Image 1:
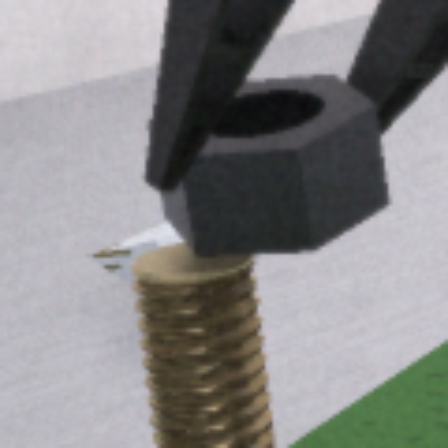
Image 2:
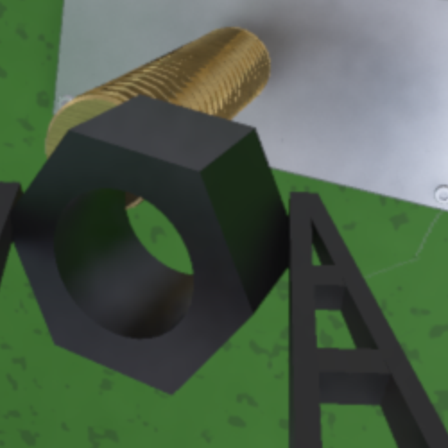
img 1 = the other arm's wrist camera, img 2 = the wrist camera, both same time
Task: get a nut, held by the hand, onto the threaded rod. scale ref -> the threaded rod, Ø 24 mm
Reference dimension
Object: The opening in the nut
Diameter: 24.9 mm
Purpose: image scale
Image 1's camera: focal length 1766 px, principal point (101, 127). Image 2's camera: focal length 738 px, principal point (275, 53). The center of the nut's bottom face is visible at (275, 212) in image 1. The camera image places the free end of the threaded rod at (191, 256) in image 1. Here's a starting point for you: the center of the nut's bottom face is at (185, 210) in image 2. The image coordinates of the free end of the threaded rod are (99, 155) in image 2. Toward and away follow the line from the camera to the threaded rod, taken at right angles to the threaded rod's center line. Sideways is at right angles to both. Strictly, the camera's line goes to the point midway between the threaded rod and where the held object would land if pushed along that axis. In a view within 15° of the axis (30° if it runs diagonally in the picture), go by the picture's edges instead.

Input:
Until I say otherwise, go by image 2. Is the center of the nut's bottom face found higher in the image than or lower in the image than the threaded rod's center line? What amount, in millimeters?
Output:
Lower, 17.7 mm

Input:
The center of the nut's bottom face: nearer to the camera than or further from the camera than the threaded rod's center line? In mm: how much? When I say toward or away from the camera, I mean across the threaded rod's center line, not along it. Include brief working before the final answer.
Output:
Image 2: leading end at (185, 210), threaded rod at (99, 155)
Image 1: leading end at (275, 212), threaded rod at (191, 256)
Let g be the gap along the axis, d the offset away from image 2's camera, and s the offset downward in image 2
s ≈ 17.7 mm
In image 2 it looks -6.8 mm out along the axis: 0.54 g + 0.83 d - 0.1 s = -6.8
In image 1 it looks 6.5 mm out along the axis: 0.96 g - 0.28 d + 0.02 s = 6.5
Solving: g = 3.9 mm, d = -8.6 mm
So: Nearer, 8.6 mm

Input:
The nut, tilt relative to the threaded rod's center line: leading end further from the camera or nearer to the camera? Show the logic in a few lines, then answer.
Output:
If it were straight, the nut would be seen about 31° from end-on
It's seen about 38° from end-on
Its rear end leans 38 - 31 = 7° further from the camera, so its leading end points nearer to the camera
So: Nearer

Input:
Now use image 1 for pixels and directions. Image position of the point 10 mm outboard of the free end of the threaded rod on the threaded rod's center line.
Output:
(185, 205)

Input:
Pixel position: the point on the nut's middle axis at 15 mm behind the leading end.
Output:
(263, 139)

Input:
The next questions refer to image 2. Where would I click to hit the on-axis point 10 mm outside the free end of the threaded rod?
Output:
(72, 173)

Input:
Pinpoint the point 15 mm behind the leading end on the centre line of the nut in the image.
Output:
(139, 248)

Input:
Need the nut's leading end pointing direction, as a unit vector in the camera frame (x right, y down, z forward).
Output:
[0.37, -0.22, 0.90]

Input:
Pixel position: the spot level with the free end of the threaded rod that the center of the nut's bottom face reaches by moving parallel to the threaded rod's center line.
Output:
(192, 202)

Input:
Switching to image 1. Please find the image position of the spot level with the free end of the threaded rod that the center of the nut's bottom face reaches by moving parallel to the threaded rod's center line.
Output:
(277, 231)

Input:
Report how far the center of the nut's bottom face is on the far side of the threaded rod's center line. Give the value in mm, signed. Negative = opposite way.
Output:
10.4
